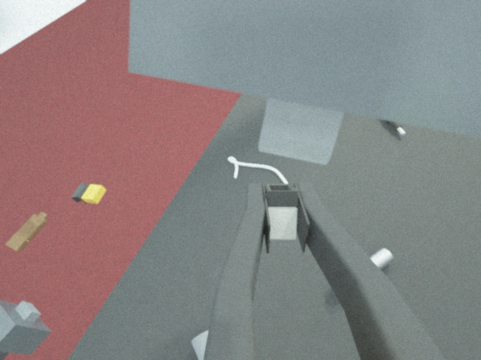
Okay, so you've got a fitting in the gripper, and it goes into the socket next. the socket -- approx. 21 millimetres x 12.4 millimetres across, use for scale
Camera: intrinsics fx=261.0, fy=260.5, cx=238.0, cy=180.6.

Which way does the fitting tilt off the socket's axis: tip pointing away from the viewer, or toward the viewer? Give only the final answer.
away
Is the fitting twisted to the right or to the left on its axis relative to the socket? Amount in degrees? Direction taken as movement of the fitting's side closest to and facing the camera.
left, 7 degrees
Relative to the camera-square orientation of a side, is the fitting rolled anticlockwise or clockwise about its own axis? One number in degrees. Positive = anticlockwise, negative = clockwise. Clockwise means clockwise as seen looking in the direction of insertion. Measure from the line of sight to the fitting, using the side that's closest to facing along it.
4
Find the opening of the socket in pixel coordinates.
[280, 186]
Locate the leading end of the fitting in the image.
[290, 146]
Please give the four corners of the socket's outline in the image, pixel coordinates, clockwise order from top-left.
[268, 183], [287, 183], [292, 190], [271, 190]
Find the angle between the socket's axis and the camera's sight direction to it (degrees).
79 degrees
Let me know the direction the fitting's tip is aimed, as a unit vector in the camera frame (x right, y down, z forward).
[-0.17, 0.93, 0.34]
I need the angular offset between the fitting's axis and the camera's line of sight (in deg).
80 degrees
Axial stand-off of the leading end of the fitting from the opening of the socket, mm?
29.1 mm
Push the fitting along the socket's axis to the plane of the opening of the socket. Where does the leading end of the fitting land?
[287, 285]
